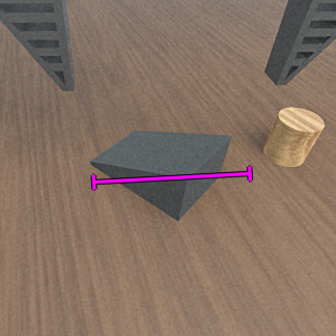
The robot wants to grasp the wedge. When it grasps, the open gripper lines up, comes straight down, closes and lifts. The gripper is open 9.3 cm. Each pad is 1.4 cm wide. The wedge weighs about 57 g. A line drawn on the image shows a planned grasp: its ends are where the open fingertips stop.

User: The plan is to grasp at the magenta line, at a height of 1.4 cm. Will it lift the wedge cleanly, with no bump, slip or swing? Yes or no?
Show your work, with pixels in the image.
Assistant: Open fingertips: [93, 182] and [249, 173]
Way in: clear.
The fingers overlap it by 1.9 cm from their tips.
They meet a corner or a slope.
That's too steep for friction to hold.
Answer: No
